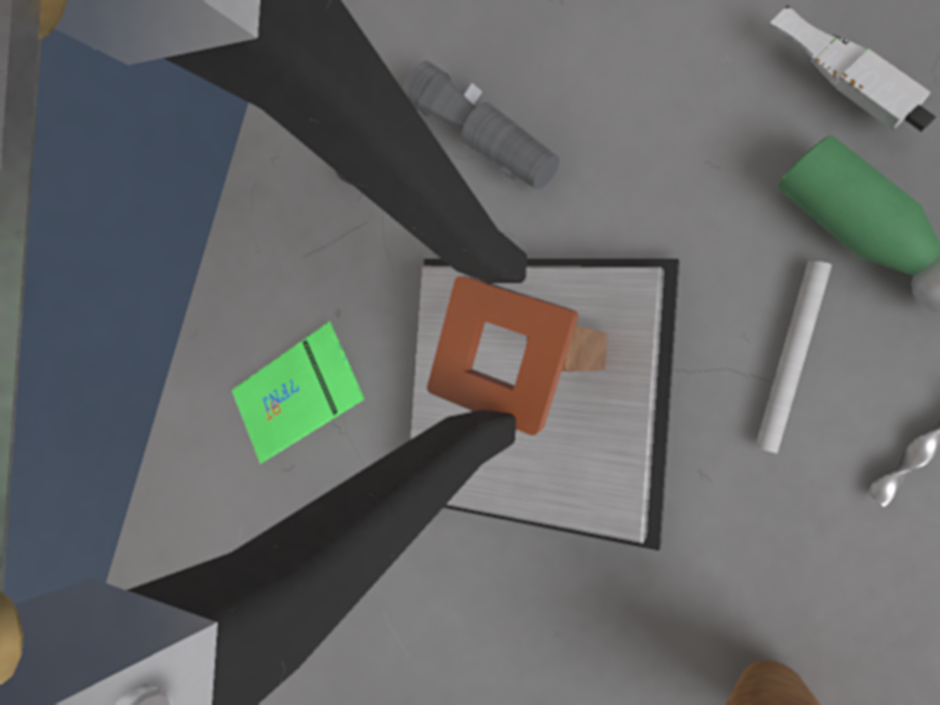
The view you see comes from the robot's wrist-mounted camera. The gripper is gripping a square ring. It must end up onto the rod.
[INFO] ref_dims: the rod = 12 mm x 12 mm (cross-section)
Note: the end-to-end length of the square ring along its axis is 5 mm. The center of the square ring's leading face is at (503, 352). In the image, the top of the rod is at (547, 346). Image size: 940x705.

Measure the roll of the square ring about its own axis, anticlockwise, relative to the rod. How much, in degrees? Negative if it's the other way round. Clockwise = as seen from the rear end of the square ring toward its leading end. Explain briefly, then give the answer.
Across its leading end, its midline runs from (486, 409) to (520, 292)
Matched to the rod, that would run from (501, 413) to (504, 289)
So it's rolled about 15° clockwise
Answer: -15
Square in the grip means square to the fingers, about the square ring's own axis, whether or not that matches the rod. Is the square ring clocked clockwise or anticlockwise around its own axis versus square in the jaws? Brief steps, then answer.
Across its leading end, its midline runs from (486, 409) to (520, 292)
Square in the fingers, that would run from (501, 413) to (504, 289)
So it's rolled about 15° clockwise
Answer: Clockwise
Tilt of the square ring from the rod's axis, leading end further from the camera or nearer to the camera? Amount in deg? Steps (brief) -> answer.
Leading end at (503, 352)
10 mm back along its center line: (487, 356)
If it were straight, that would be at (487, 351)
The difference has a component of 0.3 px further from the camera
At about 4.09 px/mm, that's 0.3 / 4.09 = 0.1 mm
Its rear end leans asin(0.1 / 10) = 1° that way, so its leading end points nearer to the camera
Answer: 1° nearer
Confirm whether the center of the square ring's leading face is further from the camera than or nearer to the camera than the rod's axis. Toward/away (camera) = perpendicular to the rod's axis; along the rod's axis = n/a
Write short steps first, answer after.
Leading end at (503, 352), rod at (547, 346)
Gap along the axis ≈ 11.2 mm
Pushed straight on, it lands at (518, 353)
Its miss has a component of 28.3 px further from the camera
Scale that way ≈ 3.73 px/mm
Offset = 28.3 / 3.73 = 7.6 mm
Answer: Further
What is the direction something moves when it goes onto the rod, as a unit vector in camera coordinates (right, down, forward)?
[0.42, 0.03, 0.91]
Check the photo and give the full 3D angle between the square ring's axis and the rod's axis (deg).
7
